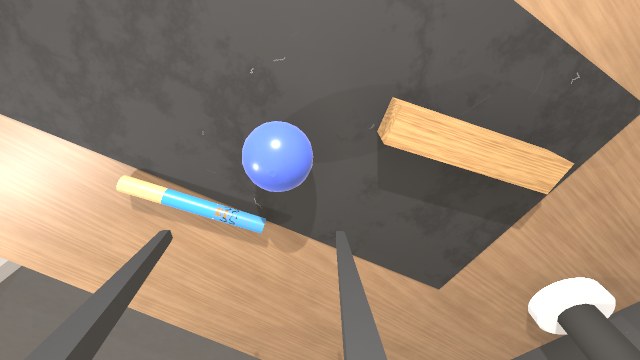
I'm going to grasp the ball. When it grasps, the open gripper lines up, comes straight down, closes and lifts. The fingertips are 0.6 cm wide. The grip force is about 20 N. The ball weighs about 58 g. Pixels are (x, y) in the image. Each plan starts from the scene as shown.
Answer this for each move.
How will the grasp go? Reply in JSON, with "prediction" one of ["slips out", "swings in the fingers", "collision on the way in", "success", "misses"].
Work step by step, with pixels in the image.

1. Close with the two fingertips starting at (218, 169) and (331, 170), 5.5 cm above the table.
Way in: clear.
The fingers overlap it by 0.2 cm from their tips.
They meet a corner or a slope.
That's too steep for friction to hold.
Answer: {"prediction": "slips out"}

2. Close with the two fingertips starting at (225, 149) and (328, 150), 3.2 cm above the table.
Way in: clear.
The fingers overlap it by 2.4 cm from their tips.
Width at the pads: 5.4 cm
Once gripped, the pads press on it about 15° from head-on.
Weight: about 58 g
Center of mass: (278, 157), 0.8 cm horizontally from the middle of where it's gripped
The pads can hold that.
Answer: {"prediction": "success"}

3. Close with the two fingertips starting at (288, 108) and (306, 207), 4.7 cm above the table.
Way in: clear.
The fingers overlap it by 0.6 cm from their tips.
They meet a corner or a slope.
That's too steep for friction to hold.
Answer: {"prediction": "slips out"}
